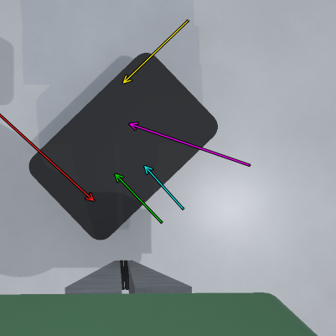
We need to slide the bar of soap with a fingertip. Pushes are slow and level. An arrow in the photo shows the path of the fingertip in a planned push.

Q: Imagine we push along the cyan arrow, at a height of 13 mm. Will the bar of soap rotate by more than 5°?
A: No
